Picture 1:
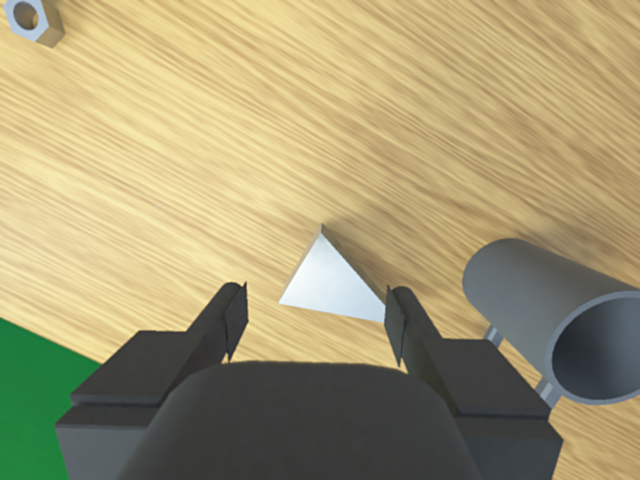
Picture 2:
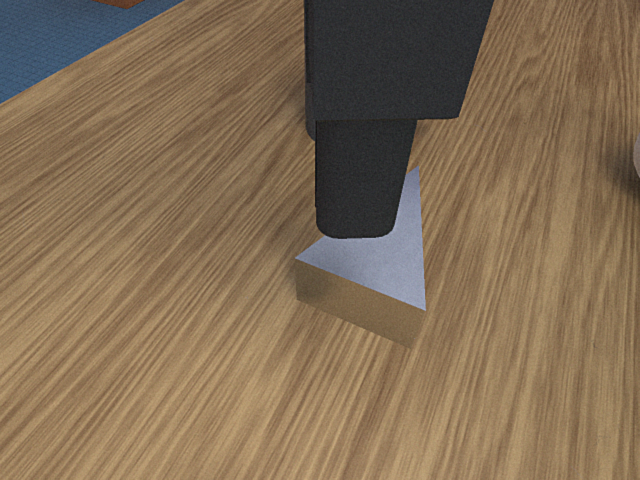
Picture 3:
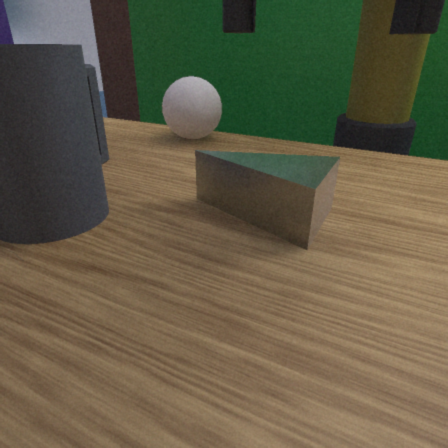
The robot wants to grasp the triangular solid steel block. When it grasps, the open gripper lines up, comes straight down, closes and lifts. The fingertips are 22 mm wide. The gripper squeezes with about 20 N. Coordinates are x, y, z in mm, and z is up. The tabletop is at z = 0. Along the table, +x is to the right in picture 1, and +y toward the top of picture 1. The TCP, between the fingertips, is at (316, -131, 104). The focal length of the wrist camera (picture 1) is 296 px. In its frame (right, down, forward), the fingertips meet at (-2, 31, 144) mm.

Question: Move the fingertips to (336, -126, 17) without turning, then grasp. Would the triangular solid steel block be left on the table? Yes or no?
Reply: Yes

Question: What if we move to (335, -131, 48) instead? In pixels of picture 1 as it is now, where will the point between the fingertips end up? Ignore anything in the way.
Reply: (348, 263)

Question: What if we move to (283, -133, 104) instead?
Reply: (251, 305)

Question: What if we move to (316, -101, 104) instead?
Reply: (316, 243)

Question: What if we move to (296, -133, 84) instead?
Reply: (281, 288)
